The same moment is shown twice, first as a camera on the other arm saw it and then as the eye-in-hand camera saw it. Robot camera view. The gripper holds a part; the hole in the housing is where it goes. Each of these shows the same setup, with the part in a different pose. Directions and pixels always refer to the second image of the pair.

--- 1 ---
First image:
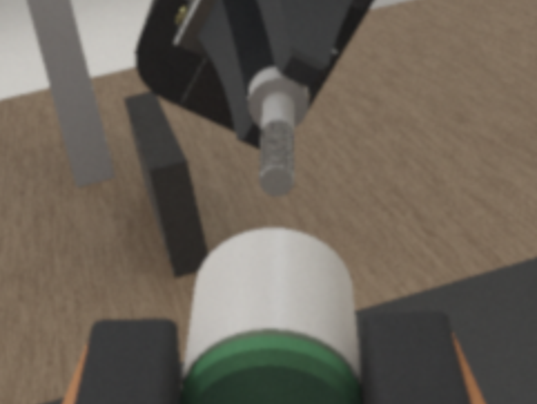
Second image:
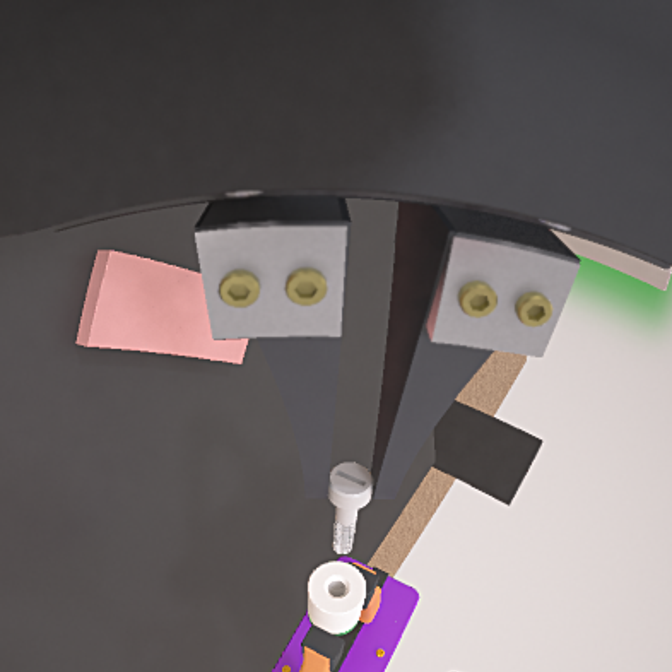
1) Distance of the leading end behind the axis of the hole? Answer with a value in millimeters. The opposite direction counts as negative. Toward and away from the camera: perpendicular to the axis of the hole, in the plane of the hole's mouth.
0
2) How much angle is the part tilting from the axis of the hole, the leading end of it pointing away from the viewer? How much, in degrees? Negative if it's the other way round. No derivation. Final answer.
0
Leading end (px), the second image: (342, 546)

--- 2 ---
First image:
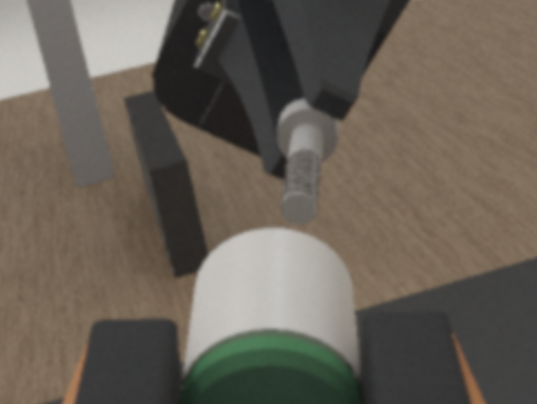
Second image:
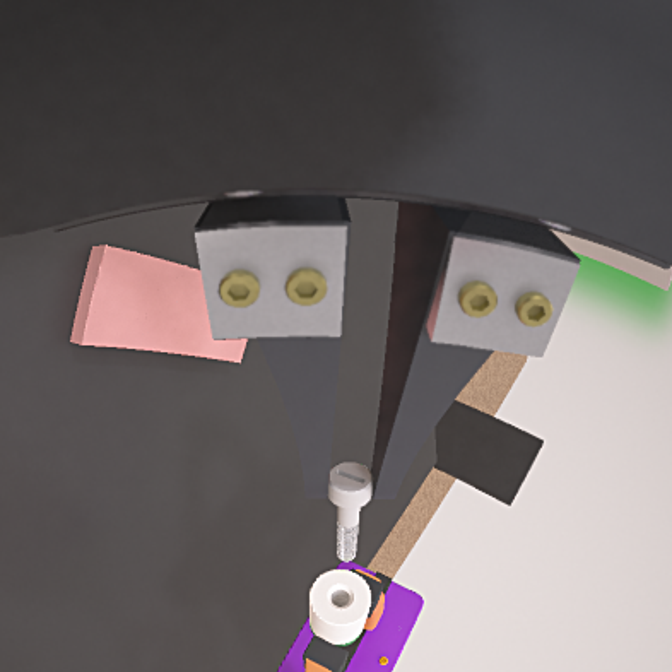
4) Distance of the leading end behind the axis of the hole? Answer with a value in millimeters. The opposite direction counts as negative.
4
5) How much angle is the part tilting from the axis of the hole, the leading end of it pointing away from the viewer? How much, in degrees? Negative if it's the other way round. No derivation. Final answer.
-5
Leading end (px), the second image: (346, 553)

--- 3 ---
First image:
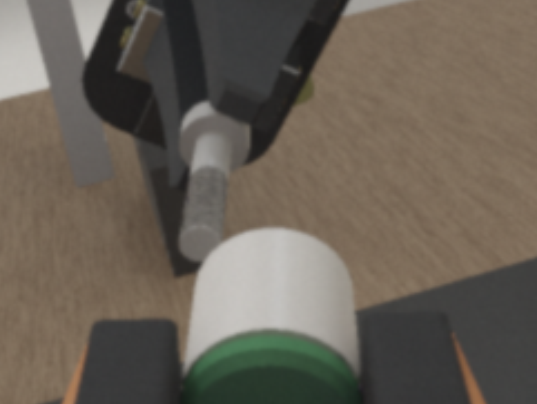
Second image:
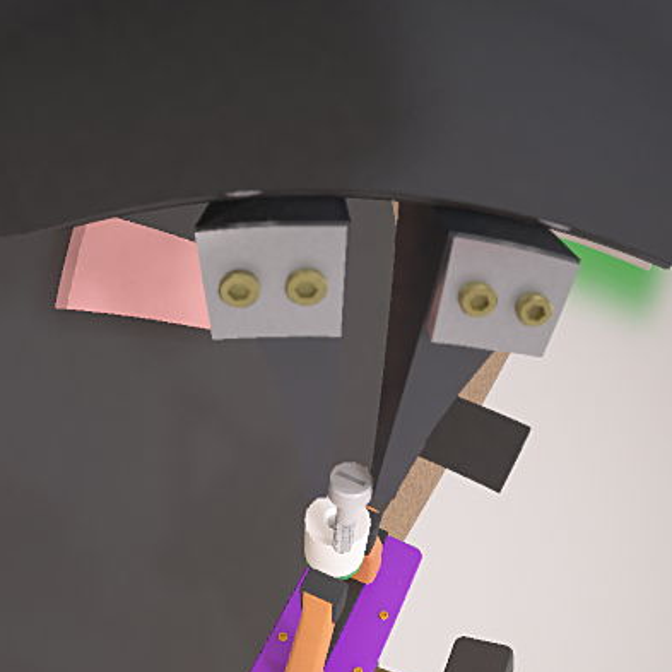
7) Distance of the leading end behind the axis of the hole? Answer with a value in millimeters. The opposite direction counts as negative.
-12
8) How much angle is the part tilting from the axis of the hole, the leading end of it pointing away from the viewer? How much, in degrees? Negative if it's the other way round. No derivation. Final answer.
0
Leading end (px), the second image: (342, 546)
